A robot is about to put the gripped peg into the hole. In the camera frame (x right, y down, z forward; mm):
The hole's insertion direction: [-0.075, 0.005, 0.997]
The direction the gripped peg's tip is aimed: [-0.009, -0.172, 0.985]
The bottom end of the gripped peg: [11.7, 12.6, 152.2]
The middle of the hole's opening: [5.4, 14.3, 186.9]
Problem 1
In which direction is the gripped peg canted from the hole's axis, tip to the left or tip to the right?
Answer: Right

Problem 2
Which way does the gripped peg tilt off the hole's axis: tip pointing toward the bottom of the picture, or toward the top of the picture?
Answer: Up

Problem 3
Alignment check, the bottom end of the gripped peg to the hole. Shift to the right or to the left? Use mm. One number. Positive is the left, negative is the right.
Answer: +3.6

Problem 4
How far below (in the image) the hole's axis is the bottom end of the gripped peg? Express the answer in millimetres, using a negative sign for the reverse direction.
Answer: -1.6
